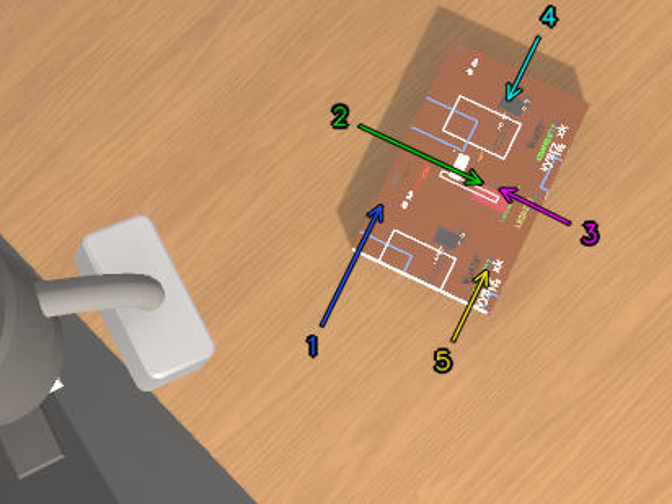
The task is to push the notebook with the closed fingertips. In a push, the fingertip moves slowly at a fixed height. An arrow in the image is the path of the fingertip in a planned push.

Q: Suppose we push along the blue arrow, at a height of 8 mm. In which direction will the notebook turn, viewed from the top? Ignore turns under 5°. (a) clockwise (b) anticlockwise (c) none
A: a
